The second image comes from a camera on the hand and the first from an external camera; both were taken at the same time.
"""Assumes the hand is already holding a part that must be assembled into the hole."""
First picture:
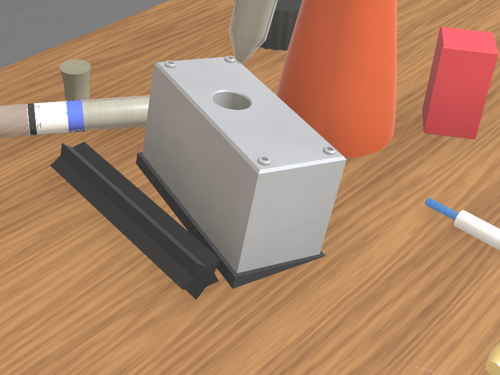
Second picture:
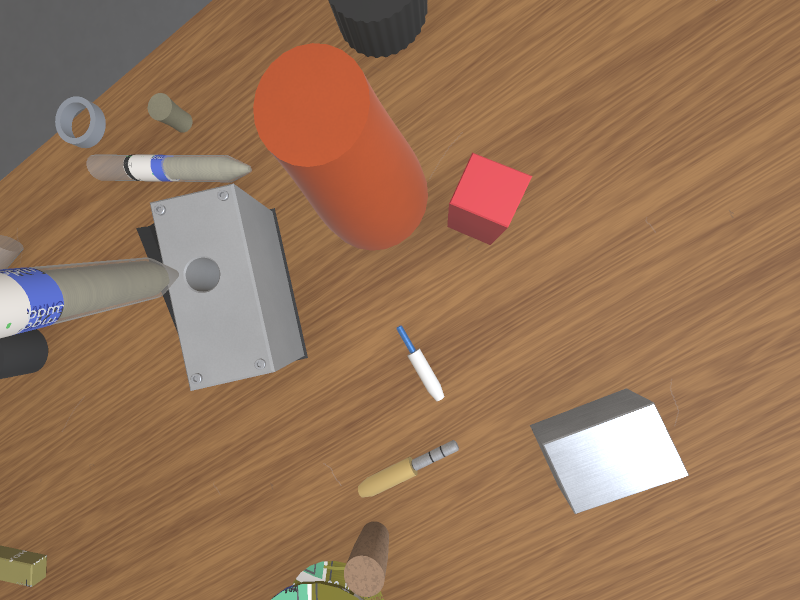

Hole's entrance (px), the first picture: (231, 99)
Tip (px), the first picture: (239, 61)
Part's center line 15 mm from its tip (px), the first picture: (247, 32)
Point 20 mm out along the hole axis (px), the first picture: (239, 58)
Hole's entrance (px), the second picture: (201, 274)
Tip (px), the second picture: (174, 274)
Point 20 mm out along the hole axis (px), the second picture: (173, 270)
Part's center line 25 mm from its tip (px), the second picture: (126, 282)
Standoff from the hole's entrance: 19 mm
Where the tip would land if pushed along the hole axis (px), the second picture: (201, 277)
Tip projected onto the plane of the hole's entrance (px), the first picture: (232, 101)

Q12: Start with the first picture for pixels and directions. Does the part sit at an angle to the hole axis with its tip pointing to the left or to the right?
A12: Left

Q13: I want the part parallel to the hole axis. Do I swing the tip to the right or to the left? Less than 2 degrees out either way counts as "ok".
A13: Right

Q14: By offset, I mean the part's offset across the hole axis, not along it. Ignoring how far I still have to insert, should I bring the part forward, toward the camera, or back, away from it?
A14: I should bring it back.

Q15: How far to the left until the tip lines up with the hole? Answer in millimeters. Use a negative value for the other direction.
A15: +1

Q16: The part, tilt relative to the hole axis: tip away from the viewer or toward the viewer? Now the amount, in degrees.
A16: 11 degrees away

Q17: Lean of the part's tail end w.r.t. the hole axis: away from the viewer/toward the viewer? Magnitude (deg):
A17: 11 degrees toward
